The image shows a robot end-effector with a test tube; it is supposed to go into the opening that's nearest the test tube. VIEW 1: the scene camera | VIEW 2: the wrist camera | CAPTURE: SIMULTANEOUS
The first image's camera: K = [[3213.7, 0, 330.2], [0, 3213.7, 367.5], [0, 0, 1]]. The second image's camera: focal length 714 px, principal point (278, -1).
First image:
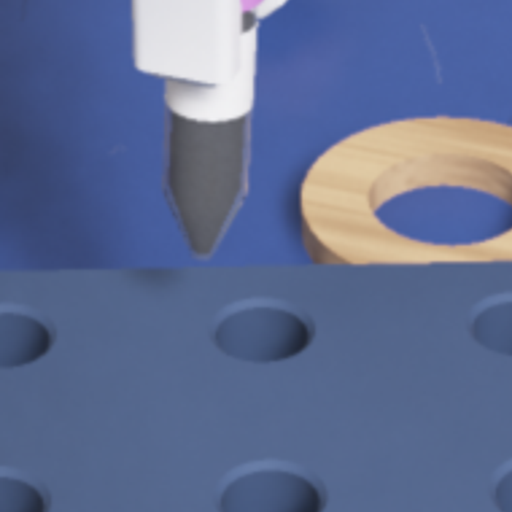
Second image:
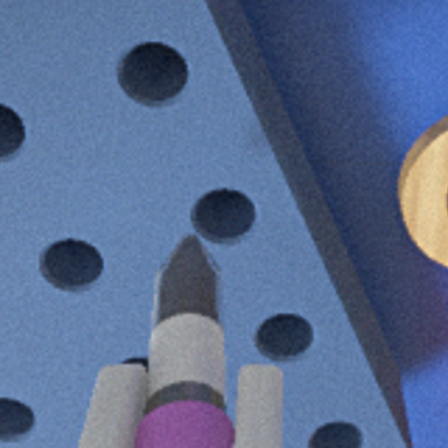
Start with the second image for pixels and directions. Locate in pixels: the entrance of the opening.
(225, 216)
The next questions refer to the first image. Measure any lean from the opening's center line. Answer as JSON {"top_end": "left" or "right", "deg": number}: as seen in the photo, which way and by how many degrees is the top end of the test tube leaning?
{"top_end": "right", "deg": 3}
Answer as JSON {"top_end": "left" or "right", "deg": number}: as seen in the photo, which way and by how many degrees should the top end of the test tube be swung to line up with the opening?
{"top_end": "left", "deg": 3}
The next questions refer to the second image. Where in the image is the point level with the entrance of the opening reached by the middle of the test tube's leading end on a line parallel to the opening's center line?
(198, 190)
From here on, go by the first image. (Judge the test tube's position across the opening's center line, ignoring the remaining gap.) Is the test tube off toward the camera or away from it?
toward
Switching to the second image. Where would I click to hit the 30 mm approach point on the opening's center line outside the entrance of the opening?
(213, 324)
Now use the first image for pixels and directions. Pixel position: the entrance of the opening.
(262, 329)
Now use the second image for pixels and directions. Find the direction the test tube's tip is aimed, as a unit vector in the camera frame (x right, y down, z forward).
[-0.10, -0.38, 0.92]
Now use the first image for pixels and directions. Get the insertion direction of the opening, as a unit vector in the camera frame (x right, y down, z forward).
[-0.01, 0.79, 0.61]
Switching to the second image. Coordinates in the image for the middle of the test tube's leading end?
(190, 238)
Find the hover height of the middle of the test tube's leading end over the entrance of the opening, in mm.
15.4 mm
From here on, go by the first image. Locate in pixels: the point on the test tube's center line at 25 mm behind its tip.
(208, 96)
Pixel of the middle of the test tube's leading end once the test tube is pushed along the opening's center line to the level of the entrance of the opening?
(203, 342)
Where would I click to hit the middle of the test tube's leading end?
(201, 254)
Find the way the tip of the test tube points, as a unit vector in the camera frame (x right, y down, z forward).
[-0.06, 0.84, 0.54]
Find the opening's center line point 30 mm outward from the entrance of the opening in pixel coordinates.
(260, 155)
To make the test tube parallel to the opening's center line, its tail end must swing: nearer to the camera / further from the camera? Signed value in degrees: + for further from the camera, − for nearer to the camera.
-5
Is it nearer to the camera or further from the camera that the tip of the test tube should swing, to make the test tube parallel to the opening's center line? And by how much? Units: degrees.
Further, 5 deg
